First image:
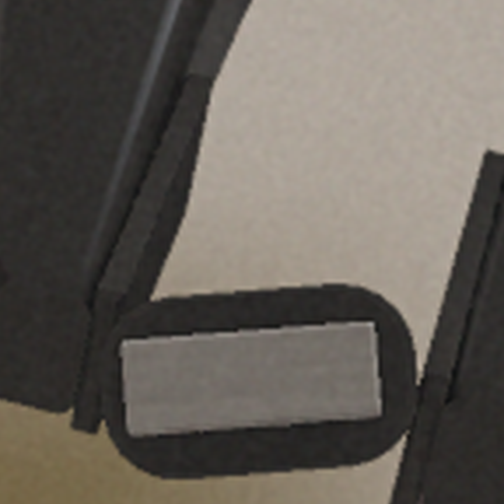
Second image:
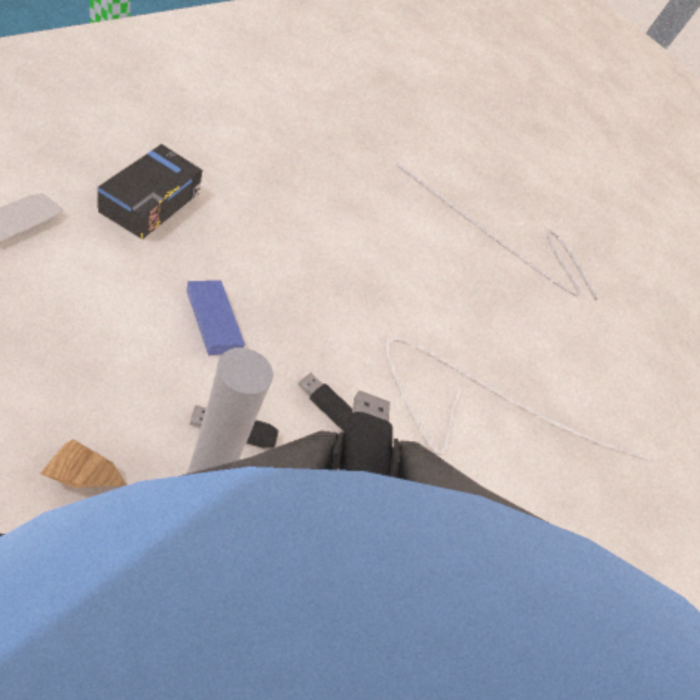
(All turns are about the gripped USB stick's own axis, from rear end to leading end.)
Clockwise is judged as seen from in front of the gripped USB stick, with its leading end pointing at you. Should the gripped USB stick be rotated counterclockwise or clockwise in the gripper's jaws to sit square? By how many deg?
Clockwise, 19 deg
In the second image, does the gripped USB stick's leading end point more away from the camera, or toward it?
Away
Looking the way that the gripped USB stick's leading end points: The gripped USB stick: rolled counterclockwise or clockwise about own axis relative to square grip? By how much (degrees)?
Clockwise, 19 deg
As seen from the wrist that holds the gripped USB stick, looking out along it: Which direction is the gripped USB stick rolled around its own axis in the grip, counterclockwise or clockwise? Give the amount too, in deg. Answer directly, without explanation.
Clockwise, 19 deg
